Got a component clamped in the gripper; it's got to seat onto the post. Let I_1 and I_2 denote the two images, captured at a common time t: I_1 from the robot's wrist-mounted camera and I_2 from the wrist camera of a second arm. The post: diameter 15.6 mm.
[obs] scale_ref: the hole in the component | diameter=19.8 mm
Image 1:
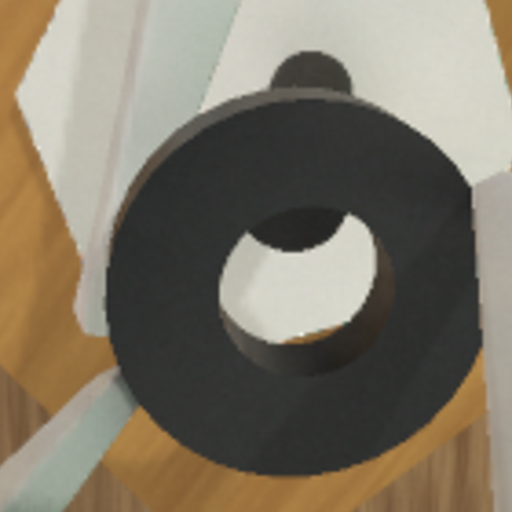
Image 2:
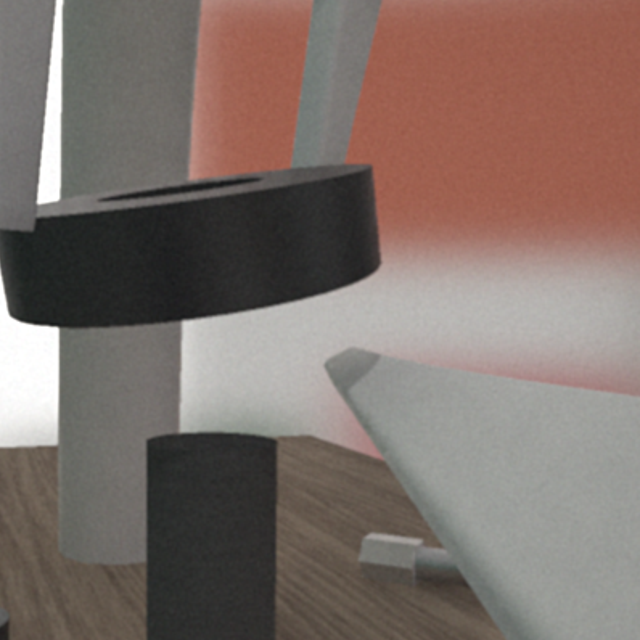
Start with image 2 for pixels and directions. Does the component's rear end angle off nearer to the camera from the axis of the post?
yes
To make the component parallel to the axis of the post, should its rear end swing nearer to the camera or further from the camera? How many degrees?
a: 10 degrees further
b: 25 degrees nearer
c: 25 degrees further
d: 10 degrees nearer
a
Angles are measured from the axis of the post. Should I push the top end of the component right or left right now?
Right
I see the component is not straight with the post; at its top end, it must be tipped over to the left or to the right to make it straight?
It must be tipped to the right.
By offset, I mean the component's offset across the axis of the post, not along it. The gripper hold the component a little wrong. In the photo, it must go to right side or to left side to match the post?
Right side
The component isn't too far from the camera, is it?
Yes, it is.
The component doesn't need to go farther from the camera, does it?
No, it doesn't.
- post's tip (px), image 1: (292, 199)
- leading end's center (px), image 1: (295, 266)
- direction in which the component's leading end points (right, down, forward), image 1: [-0.26, -0.16, 0.95]
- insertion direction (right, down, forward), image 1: [-0.07, -0.28, 0.96]
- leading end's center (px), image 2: (194, 285)
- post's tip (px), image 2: (211, 440)
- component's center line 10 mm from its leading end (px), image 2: (183, 200)
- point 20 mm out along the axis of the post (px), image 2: (212, 271)
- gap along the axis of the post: 18.4 mm
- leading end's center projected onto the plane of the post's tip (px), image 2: (194, 438)
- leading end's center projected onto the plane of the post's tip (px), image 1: (303, 214)
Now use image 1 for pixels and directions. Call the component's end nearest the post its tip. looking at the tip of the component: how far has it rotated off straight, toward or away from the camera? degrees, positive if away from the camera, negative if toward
+8°
